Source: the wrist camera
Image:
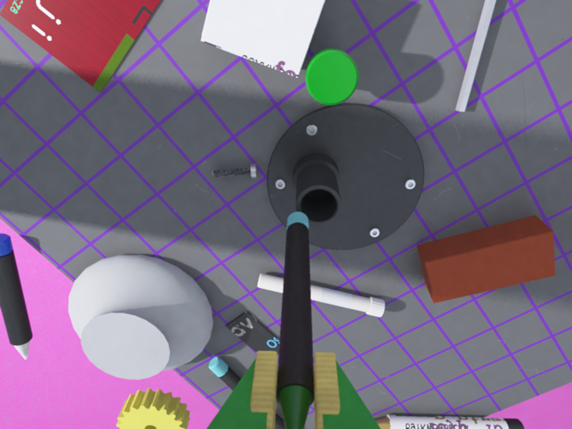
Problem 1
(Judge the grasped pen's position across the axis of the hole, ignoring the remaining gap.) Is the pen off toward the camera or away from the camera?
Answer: away from the camera

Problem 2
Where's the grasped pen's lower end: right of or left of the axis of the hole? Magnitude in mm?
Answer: Left, 10 mm

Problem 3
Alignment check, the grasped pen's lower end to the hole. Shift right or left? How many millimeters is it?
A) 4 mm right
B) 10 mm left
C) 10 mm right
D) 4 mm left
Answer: C
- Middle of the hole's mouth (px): (318,206)
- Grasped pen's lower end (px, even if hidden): (297,220)
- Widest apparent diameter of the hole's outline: 36 px
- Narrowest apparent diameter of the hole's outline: 32 px
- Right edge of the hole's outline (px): (336,205)
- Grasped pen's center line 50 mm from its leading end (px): (296,286)
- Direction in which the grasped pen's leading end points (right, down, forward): [0.03, -0.45, 0.89]
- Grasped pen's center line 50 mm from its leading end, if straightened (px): (296,286)
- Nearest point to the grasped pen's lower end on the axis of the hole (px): (318,207)
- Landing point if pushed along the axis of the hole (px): (297,219)
